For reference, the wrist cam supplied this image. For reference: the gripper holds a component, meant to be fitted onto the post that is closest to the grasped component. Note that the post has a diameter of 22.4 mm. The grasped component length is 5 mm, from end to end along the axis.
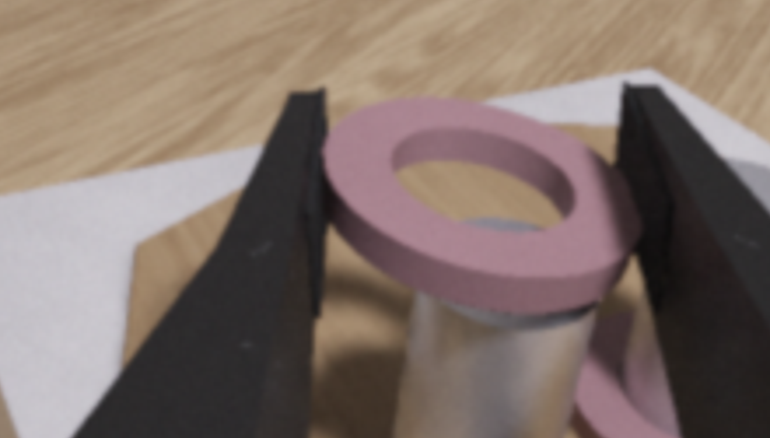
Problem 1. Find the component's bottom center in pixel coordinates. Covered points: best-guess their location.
[474, 210]
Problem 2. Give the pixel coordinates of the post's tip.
[509, 270]
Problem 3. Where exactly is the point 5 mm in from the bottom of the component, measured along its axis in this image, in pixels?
[483, 177]
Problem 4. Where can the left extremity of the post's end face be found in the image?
[420, 252]
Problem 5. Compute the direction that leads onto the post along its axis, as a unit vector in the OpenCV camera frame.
[-0.11, 0.88, 0.46]
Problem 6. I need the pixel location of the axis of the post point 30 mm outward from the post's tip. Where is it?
[552, 49]
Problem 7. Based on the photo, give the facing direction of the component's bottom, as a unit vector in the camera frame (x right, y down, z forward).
[-0.19, 0.87, 0.45]
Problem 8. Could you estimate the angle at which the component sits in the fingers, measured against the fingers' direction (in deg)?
94
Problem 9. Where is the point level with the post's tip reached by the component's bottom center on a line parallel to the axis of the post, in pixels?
[468, 244]
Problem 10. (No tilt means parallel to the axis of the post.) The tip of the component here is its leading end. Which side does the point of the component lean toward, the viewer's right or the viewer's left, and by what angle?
The viewer's left, 5°
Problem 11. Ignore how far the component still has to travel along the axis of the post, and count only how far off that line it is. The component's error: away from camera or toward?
Away from the camera.
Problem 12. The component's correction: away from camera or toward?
Toward the camera.
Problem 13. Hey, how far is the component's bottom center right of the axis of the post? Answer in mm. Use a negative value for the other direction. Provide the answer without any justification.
-5.6
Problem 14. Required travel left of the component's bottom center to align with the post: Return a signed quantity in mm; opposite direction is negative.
-5.6
